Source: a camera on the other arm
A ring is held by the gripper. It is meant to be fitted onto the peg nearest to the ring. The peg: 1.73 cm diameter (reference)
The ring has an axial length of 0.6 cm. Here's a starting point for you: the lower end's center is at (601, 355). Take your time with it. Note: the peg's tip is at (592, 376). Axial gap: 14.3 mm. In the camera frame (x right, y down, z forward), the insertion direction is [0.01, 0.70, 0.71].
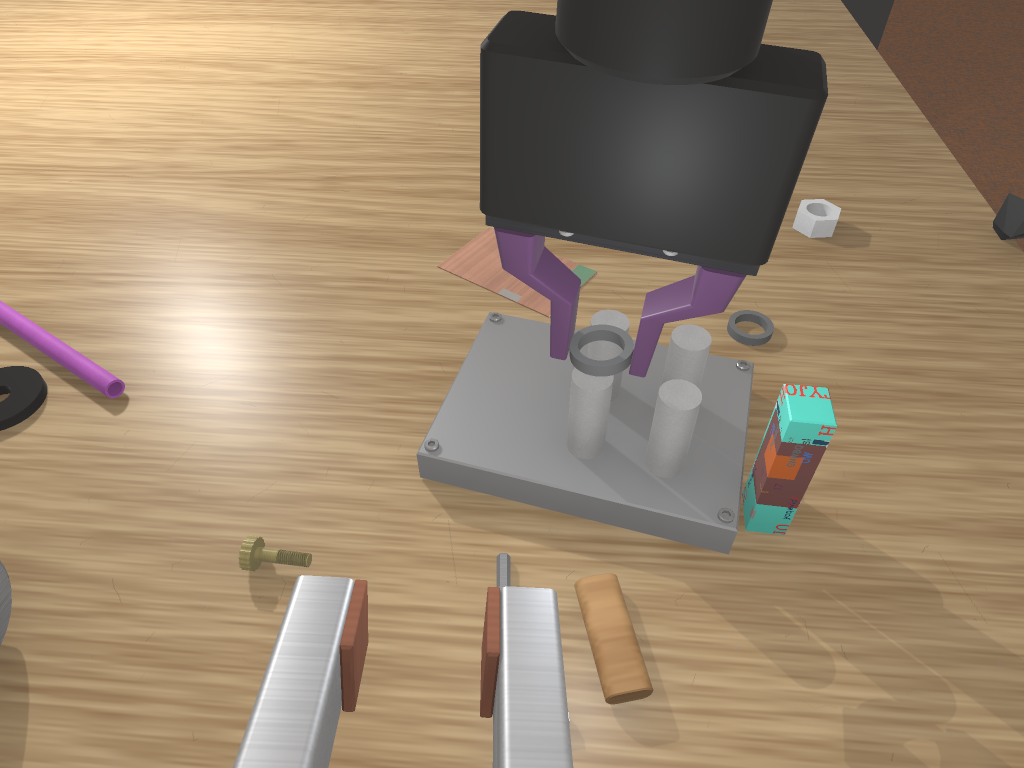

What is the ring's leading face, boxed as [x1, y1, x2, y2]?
[569, 335, 633, 377]
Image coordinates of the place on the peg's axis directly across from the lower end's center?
(595, 350)
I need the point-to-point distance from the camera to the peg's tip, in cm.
29.6 cm
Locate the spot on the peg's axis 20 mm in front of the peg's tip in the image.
(596, 340)
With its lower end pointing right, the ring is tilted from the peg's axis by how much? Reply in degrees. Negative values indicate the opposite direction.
4.7
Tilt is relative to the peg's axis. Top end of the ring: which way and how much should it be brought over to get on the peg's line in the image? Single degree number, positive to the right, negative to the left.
4.7°
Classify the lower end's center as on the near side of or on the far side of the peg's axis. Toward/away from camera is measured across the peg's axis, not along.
near side
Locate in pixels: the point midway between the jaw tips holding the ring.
(600, 353)
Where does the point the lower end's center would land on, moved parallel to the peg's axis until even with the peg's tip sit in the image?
(598, 381)
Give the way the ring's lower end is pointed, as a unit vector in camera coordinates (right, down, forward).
[0.09, 0.72, 0.69]
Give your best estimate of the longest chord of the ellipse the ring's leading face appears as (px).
63 px
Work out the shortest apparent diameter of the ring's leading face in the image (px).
42 px
